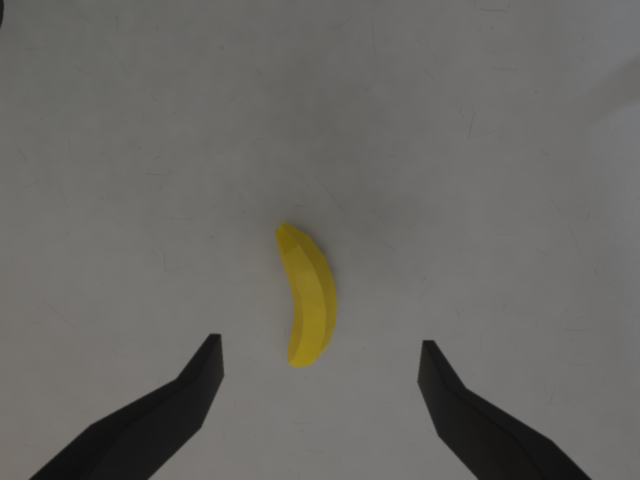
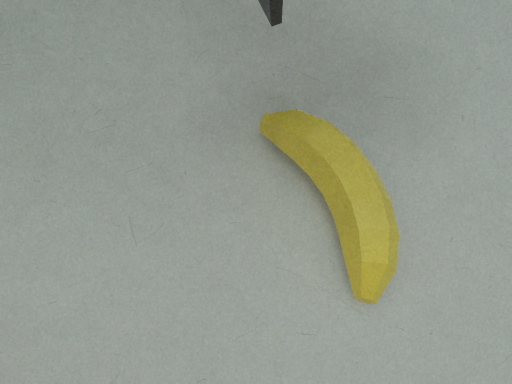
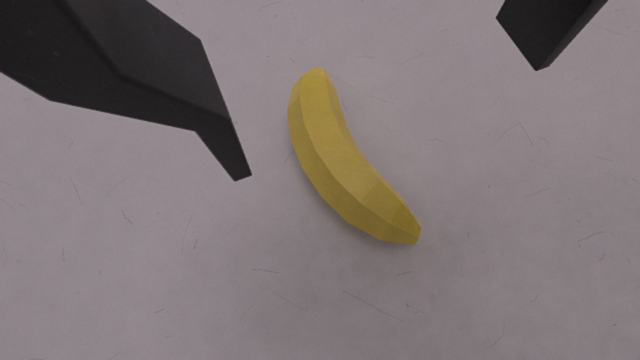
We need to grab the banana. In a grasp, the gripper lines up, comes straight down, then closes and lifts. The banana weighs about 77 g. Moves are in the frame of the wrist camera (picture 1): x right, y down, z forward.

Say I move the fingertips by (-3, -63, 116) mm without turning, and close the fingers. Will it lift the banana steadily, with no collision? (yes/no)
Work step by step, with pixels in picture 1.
Open fingertips: (265, 217) and (368, 220)
Their height above the table: 12 mm
Way in: clear.
The fingers overlap it by 2 mm from their tips.
They only catch its edge, so the first finger pushes it aside.
Answer: no
